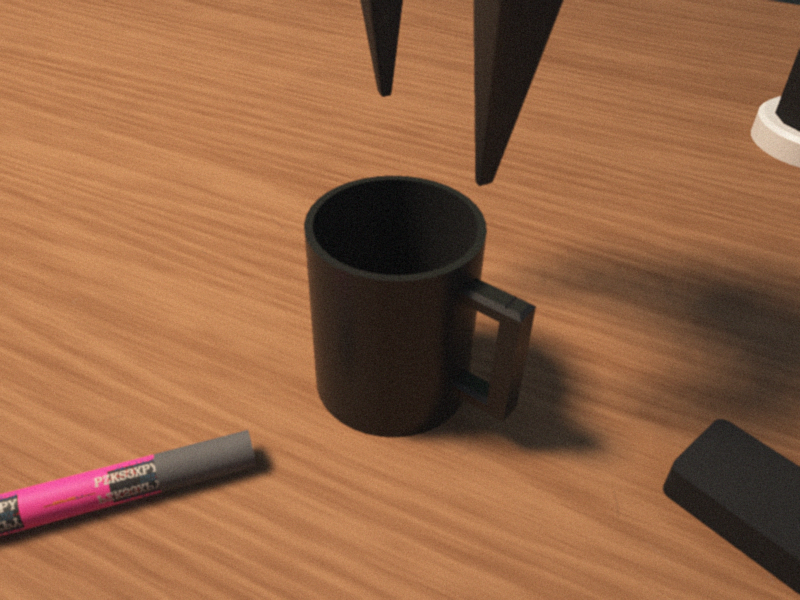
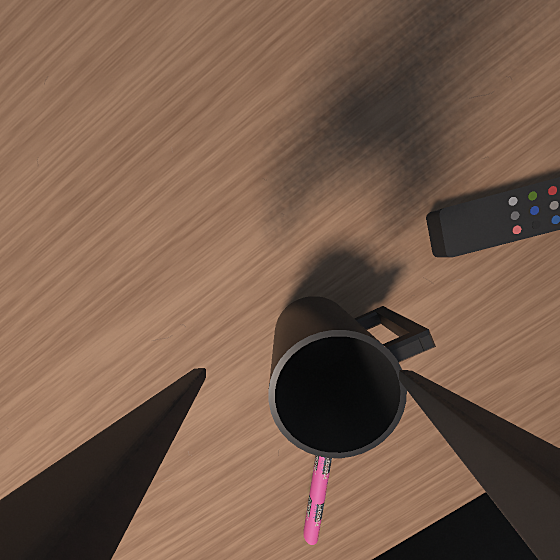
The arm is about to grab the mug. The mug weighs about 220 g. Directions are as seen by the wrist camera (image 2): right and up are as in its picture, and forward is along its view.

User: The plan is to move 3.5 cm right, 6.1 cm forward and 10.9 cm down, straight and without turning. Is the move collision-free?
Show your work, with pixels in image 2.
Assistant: Path of the gripper's tip: (302, 374) to (342, 490)
Height above the table: 11.7 cm to 6.9 cm
Nothing is in the way.
Answer: Yes.

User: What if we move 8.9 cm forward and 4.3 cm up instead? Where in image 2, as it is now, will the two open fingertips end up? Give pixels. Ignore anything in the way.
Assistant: (242, 276) and (340, 277)

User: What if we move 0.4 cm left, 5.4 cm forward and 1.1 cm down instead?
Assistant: (227, 354) and (349, 355)
